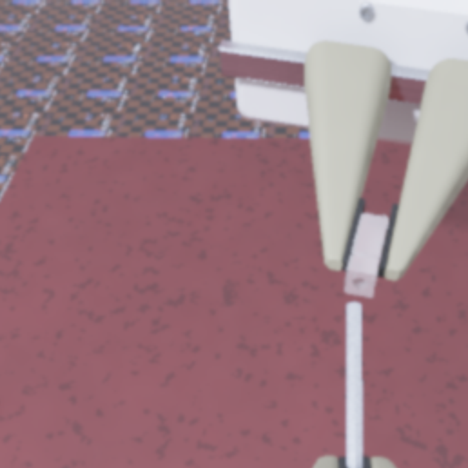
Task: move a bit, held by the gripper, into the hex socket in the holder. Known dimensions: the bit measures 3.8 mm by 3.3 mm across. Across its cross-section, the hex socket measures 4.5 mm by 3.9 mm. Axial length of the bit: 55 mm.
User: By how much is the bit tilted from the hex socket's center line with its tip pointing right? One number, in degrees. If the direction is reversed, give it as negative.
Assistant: -12
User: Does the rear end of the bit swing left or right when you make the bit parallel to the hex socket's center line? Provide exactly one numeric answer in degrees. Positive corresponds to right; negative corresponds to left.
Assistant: -12
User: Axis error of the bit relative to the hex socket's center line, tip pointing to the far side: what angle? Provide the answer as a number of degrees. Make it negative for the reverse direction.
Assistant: -9
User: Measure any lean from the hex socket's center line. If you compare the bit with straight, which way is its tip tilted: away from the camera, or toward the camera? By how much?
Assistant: Toward the camera, 9 degrees
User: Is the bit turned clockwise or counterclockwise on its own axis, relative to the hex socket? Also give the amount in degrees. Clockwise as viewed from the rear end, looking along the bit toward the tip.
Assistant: Can't tell exactly from this view: somewhere between 34 degrees clockwise and 7 degrees counterclockwise. I'd look again from closer, or from another side.
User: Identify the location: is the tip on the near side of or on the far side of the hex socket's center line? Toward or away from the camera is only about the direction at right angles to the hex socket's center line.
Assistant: Near side
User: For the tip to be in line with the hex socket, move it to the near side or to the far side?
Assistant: Far side
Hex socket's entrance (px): [359, 284]
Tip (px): [353, 305]
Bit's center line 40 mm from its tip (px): [354, 455]
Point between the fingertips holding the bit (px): [353, 463]
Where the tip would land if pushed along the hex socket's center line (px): [361, 275]
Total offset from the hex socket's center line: 3 mm
